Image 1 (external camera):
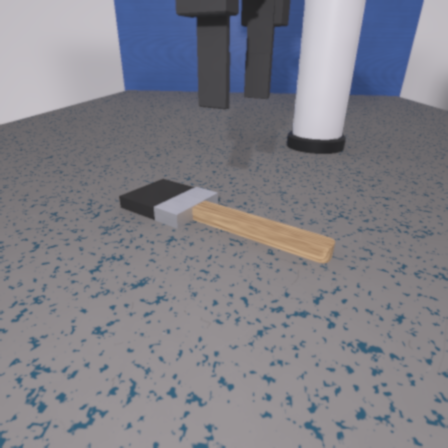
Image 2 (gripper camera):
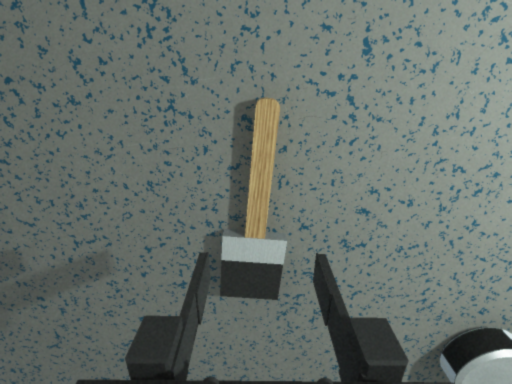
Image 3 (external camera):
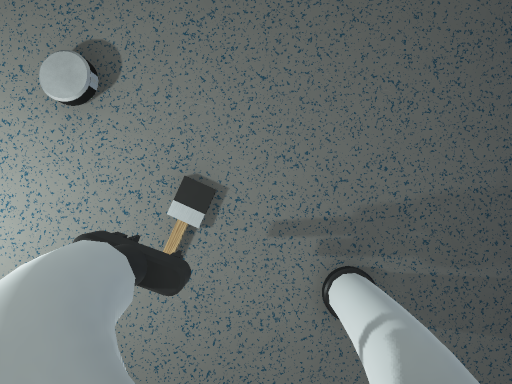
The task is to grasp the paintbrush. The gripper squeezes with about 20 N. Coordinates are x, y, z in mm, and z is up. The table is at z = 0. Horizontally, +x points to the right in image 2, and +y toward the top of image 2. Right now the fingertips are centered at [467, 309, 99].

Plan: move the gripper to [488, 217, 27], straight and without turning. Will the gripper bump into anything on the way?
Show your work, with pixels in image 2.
Path of the gripper's tip: [262, 266] to [282, 296]
Height above the table: 99 mm to 27 mm
Nothing is in the way.
Answer: No.
